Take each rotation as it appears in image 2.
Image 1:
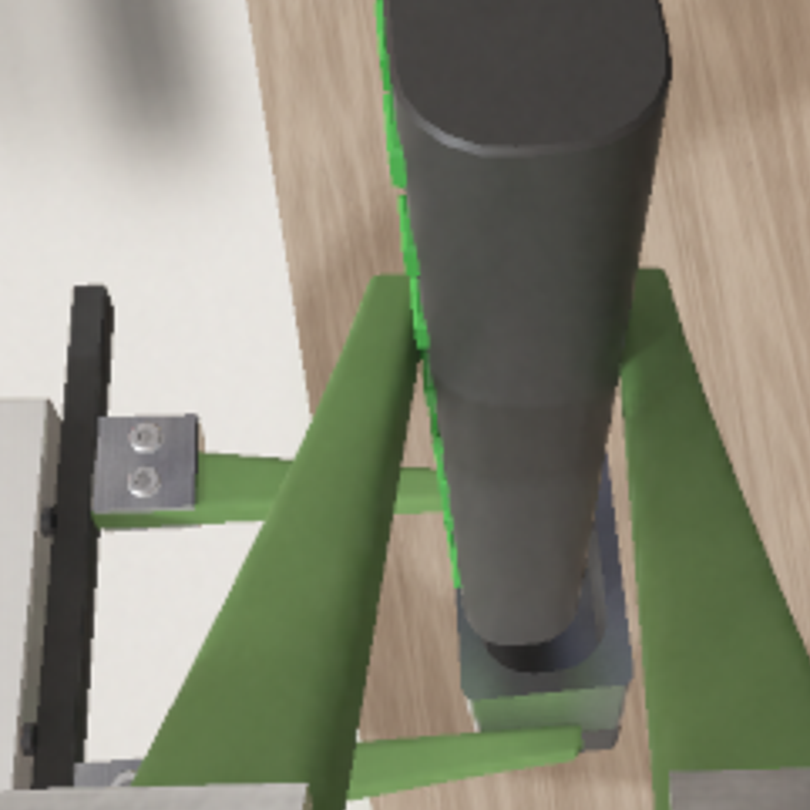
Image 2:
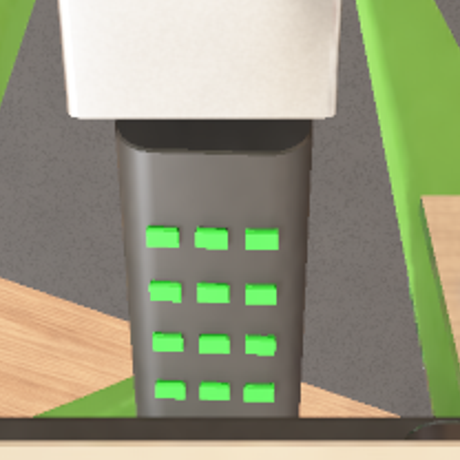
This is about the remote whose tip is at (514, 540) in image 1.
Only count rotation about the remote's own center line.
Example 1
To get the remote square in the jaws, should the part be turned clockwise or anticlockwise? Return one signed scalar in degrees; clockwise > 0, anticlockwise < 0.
-6

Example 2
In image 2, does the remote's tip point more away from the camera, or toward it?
toward
